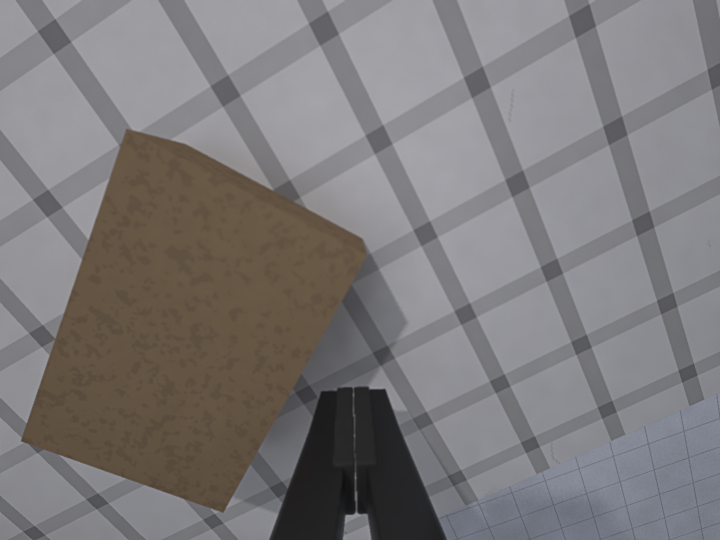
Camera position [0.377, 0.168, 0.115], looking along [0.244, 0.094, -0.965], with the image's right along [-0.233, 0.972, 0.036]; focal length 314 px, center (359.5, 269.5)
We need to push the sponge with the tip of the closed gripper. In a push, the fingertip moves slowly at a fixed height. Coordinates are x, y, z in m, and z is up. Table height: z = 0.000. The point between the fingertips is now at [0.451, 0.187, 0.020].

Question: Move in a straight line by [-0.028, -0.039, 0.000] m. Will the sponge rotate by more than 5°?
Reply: Yes.

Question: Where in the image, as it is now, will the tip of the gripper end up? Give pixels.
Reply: [255, 312]

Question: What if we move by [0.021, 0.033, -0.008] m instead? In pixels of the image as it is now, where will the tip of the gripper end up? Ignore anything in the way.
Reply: [421, 450]

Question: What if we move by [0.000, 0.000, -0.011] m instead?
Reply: [353, 387]

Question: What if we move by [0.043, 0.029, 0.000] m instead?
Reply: [400, 509]

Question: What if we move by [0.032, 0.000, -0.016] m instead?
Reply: [335, 444]

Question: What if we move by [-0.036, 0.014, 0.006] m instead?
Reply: [423, 331]
